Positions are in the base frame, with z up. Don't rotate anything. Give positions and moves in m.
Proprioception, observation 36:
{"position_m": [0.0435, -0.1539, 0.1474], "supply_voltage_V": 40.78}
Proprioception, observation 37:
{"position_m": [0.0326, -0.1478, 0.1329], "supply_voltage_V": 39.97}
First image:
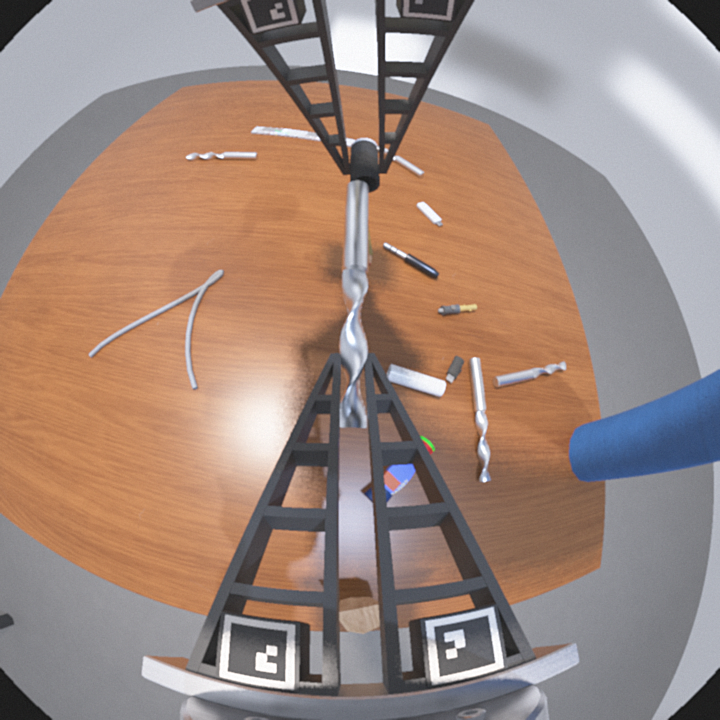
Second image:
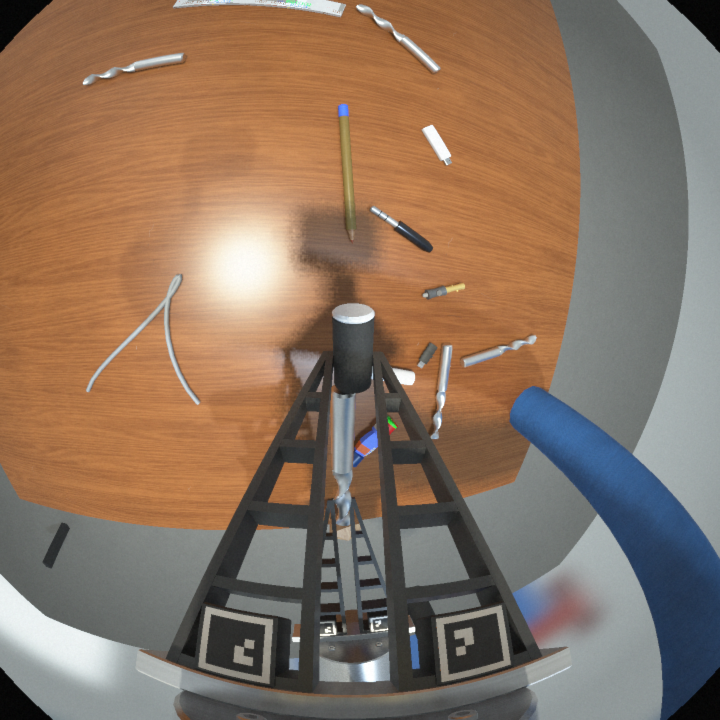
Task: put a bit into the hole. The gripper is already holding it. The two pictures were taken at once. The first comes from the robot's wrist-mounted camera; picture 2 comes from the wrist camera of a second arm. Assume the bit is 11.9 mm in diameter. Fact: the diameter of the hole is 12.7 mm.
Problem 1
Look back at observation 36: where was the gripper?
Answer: [0.0435, -0.1539, 0.1474]
